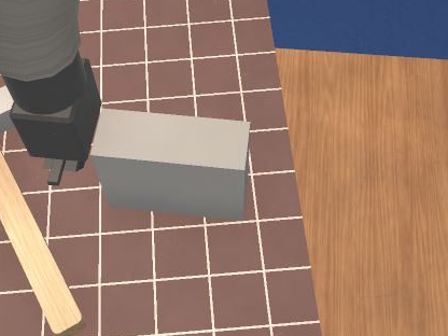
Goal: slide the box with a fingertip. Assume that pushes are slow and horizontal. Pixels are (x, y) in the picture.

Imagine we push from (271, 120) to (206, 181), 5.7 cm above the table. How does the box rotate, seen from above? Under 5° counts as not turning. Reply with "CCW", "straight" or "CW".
CW
